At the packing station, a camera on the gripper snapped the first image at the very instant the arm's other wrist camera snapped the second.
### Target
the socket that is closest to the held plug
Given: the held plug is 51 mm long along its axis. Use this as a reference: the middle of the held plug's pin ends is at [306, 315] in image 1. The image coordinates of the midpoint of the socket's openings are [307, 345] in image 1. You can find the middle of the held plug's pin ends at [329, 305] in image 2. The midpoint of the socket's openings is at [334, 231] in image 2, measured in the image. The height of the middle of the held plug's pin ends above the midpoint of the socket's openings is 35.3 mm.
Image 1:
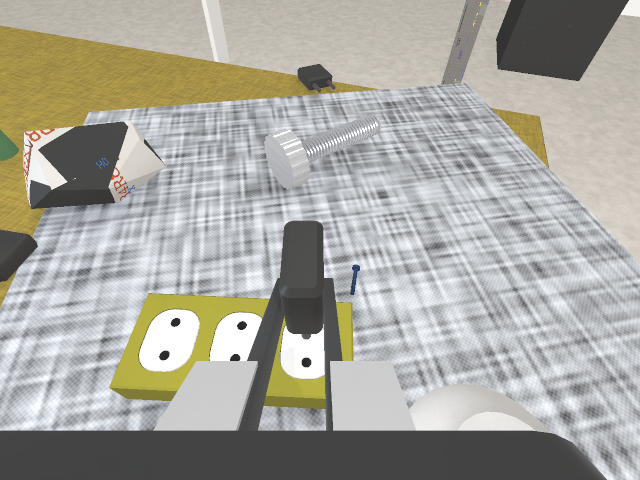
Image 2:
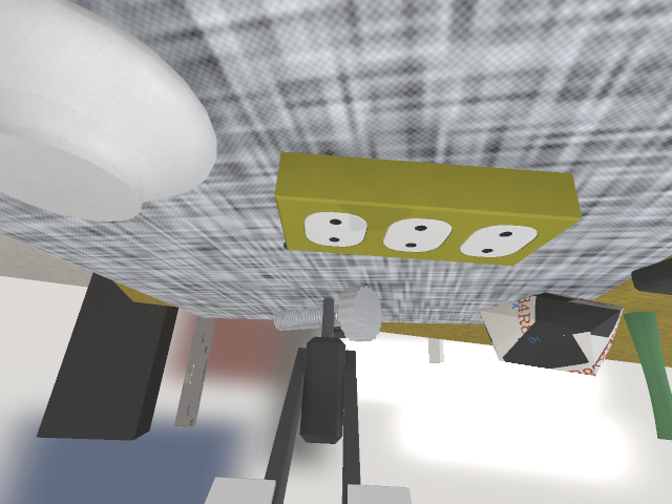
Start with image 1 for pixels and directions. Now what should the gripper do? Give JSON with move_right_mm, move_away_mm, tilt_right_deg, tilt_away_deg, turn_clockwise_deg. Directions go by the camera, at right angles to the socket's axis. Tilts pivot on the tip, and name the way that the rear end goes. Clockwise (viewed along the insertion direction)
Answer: {"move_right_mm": -0.1, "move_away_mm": 0.0, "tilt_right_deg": 1, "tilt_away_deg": 2, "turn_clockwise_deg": 2}
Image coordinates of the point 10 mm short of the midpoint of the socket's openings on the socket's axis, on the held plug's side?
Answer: [307, 337]
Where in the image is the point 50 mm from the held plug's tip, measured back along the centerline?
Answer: [302, 254]
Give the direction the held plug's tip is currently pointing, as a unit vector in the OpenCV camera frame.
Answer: [0.00, 0.60, 0.80]
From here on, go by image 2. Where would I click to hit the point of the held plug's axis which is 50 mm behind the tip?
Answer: [322, 435]
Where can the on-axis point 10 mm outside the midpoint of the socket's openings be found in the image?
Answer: [333, 250]
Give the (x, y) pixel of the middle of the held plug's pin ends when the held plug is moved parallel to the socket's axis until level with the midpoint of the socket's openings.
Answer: [334, 231]
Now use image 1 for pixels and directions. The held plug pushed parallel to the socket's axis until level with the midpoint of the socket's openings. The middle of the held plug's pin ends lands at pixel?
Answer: [307, 345]
